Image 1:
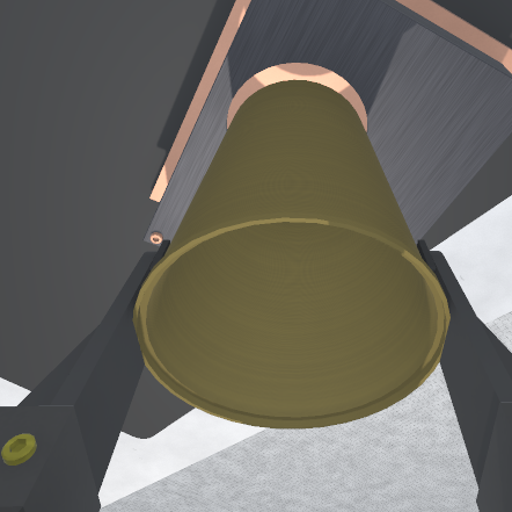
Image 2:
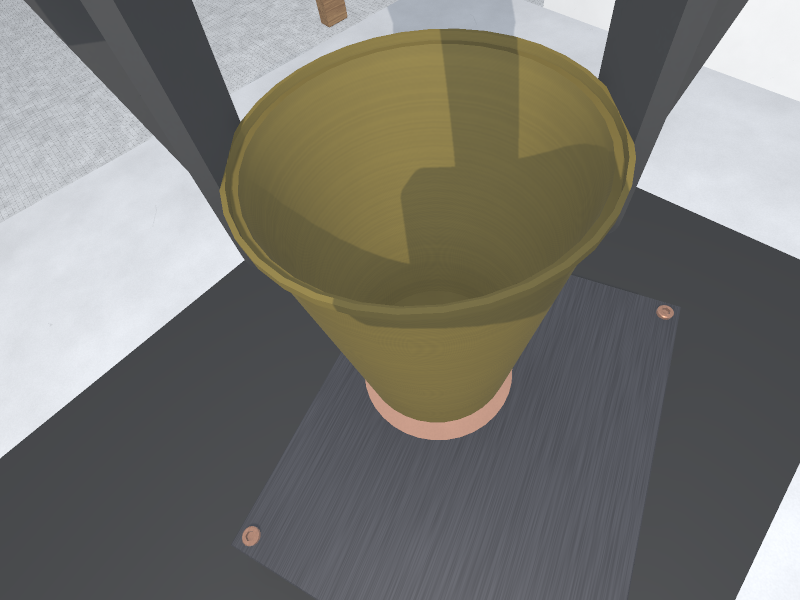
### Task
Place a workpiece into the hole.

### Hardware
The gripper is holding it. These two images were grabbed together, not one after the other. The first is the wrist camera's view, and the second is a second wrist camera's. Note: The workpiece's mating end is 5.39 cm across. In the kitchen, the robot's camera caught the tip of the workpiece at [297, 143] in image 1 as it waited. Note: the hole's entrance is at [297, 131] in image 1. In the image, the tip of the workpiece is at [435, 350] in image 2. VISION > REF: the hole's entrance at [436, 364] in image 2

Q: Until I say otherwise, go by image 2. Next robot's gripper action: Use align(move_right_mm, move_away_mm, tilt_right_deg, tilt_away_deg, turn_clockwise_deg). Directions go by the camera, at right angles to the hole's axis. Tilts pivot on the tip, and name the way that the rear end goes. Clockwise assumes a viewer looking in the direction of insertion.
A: align(0.0, -0.5, 0, 0, 0)
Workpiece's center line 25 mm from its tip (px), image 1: [296, 178]
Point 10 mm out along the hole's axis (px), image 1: [297, 142]
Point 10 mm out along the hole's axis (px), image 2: [435, 353]
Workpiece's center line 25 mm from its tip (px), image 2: [432, 319]
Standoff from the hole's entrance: 11.9 mm
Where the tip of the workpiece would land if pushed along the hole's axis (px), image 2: [436, 362]
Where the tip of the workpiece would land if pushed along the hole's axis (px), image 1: [297, 130]
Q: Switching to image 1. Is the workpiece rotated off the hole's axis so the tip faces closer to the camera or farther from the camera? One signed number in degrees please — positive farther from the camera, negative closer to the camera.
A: 0
